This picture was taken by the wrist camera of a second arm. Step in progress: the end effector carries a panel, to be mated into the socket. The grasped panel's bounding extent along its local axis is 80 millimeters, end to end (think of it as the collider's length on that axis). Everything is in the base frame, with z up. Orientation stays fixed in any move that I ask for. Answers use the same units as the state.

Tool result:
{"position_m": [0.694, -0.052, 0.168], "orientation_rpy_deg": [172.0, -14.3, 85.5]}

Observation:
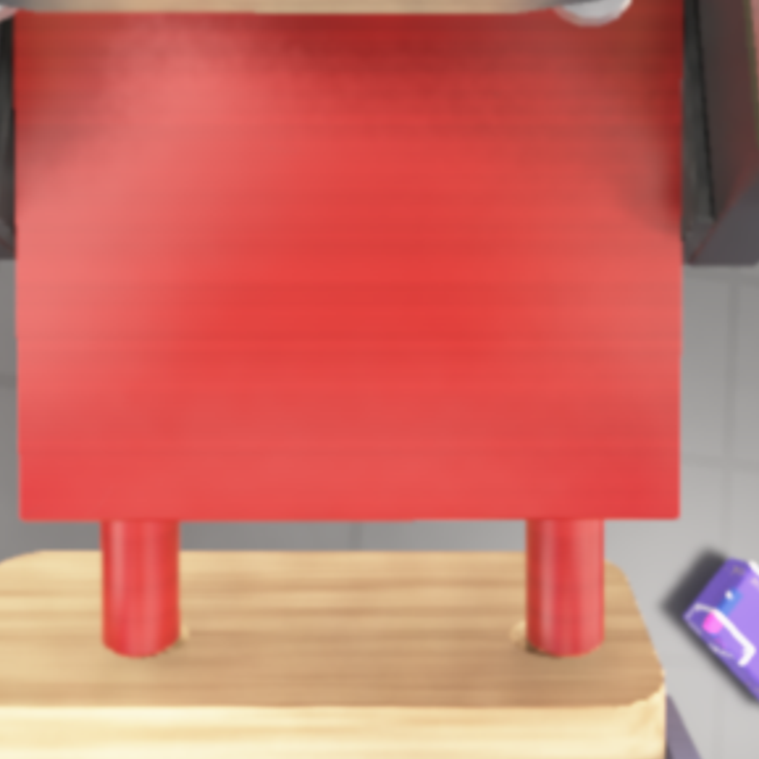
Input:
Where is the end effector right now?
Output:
[0.694, -0.052, 0.168]
